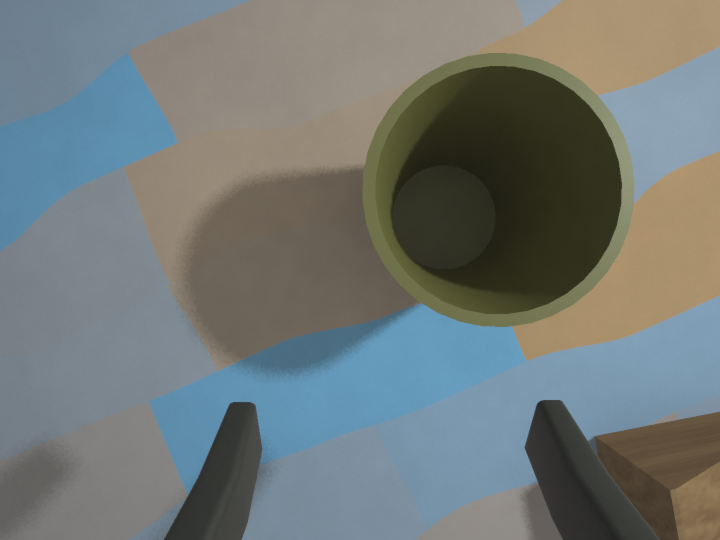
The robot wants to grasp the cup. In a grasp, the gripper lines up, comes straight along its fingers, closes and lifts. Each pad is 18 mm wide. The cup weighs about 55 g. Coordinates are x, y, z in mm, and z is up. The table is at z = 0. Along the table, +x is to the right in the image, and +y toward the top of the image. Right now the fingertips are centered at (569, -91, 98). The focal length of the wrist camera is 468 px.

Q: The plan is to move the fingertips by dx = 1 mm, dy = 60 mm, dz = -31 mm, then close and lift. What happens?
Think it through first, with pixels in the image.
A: Open fingertips: (282, 192) and (496, 192)
Their height above the table: 67 mm
Way in: clear.
The fingers overlap it by 21 mm from their tips.
Width at the pads: 6 mm
Once gripped, the pads press on it about 5° from head-on.
Weight: about 55 g
Center of mass: (462, 208)
The pads can hold that.
Answer: It's held firmly, and lifts cleanly.
